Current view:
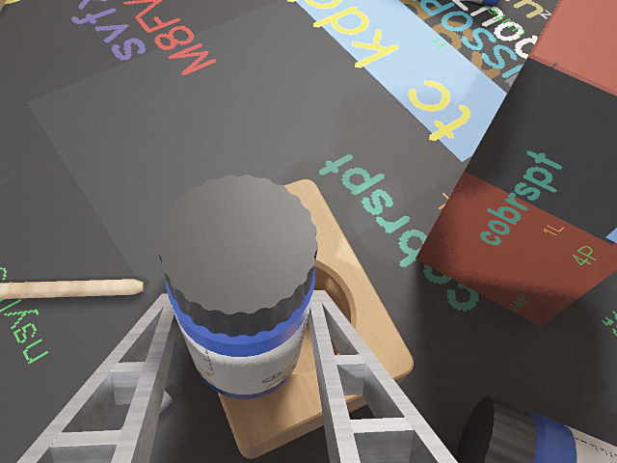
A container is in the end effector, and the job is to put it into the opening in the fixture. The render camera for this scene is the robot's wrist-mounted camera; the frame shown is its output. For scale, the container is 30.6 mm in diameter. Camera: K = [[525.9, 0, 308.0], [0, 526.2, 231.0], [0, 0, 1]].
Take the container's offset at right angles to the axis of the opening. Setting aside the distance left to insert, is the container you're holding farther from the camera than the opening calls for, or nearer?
Nearer
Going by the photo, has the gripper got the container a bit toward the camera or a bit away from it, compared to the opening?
A bit toward the camera, 11 mm.
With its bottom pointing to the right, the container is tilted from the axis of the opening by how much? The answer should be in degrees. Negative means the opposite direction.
0
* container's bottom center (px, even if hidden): (247, 346)
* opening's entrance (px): (292, 312)
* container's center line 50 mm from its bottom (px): (241, 272)
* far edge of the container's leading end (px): (250, 303)
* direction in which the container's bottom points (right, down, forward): [-0.08, 0.49, 0.87]
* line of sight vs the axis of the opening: 21°
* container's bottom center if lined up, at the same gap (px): (292, 311)
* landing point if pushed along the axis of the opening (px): (247, 347)
